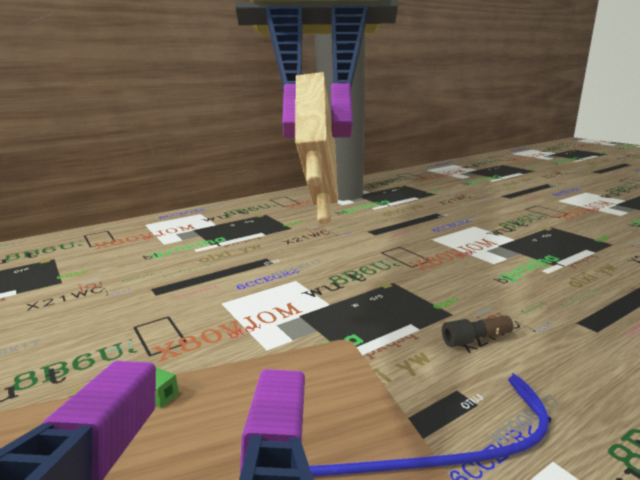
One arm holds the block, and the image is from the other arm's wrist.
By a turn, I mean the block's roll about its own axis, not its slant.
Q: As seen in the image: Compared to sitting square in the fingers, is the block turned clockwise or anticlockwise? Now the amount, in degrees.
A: 8° anticlockwise
